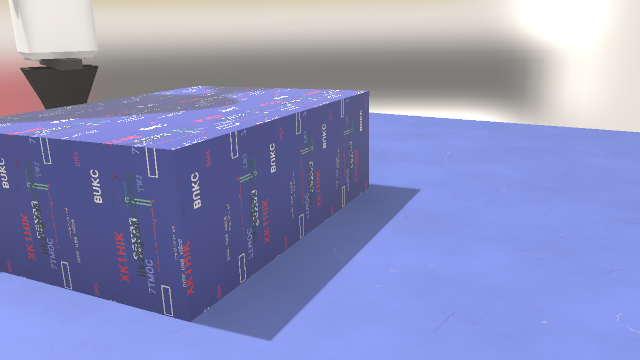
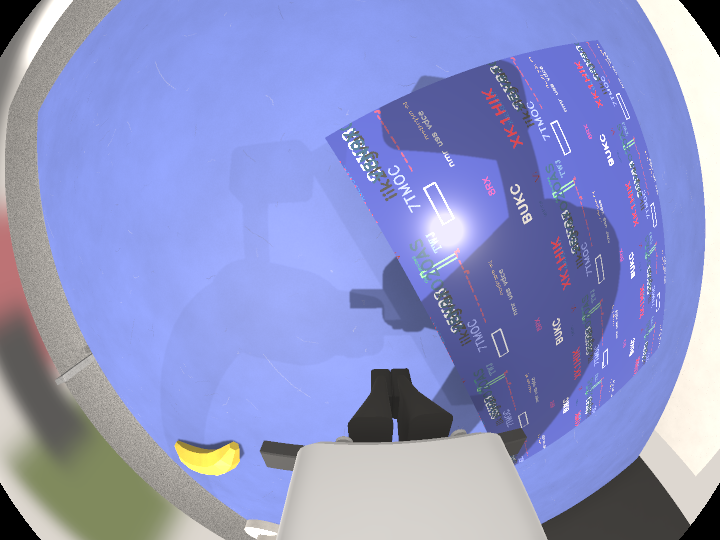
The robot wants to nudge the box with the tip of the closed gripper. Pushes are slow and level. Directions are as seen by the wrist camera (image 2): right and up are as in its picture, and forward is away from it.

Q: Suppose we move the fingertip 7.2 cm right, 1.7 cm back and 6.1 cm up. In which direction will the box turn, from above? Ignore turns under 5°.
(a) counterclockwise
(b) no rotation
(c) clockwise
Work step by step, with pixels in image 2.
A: The push goes from (389, 380) to (548, 250).
In image 2, it goes mostly right.
The center of mass is at (552, 268). Projected to the push's height, it's at (564, 273).
The push's line passes above the center of mass.
Pushing right, above the center of mass, turns it clockwise.
Answer: c

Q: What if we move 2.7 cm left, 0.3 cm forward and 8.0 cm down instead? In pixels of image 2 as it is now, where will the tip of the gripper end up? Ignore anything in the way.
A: (337, 489)

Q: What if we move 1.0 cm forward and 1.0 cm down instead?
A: (386, 388)
